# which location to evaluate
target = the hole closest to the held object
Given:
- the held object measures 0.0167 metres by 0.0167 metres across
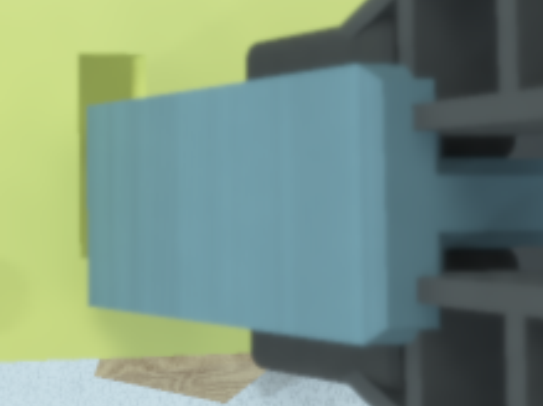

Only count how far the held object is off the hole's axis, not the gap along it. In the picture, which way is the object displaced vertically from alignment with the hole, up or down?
Down
